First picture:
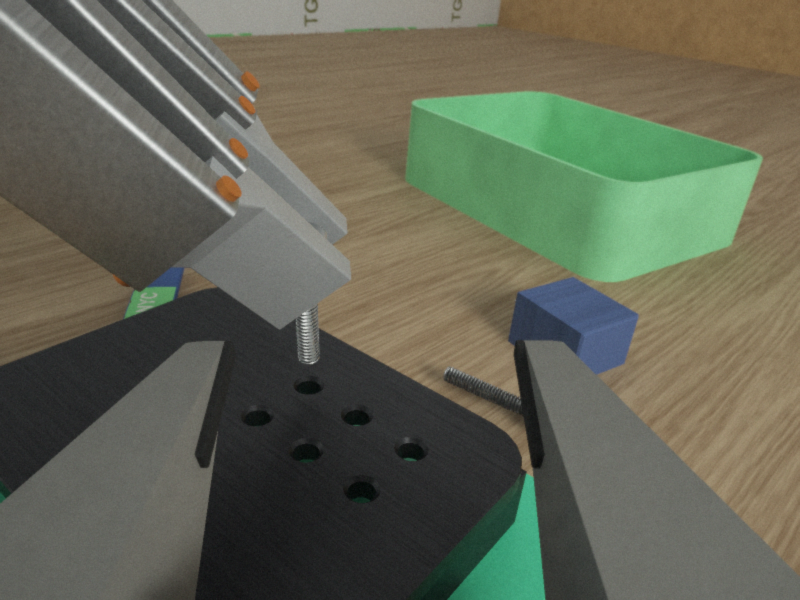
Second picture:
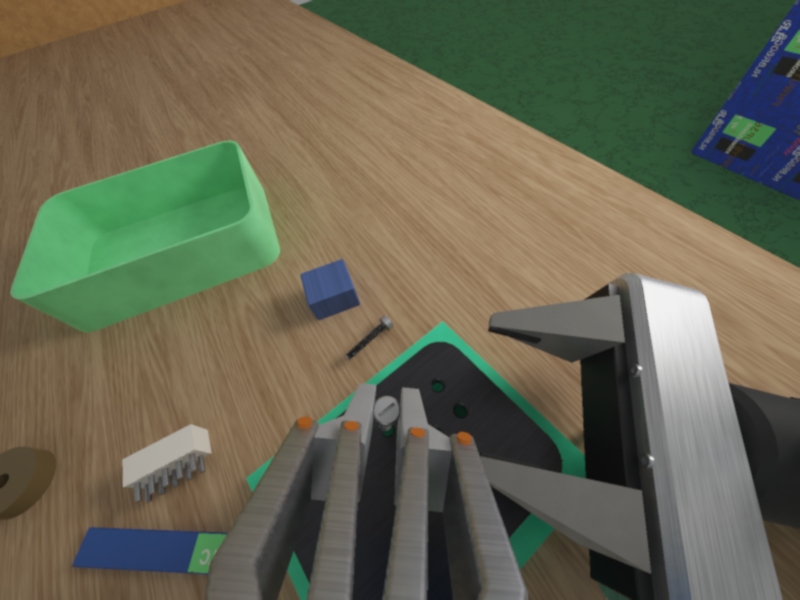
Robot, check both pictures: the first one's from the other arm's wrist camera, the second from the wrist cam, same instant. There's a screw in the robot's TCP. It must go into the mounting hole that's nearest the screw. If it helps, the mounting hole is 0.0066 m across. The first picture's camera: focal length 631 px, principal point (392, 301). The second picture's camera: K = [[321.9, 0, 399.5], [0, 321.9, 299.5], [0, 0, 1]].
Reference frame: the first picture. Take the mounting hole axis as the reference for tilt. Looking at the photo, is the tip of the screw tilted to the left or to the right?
To the right.
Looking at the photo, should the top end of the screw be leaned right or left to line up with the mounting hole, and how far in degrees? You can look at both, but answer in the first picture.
Right, 2°
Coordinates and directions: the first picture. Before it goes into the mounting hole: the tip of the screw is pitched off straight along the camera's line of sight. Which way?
Away from the lens
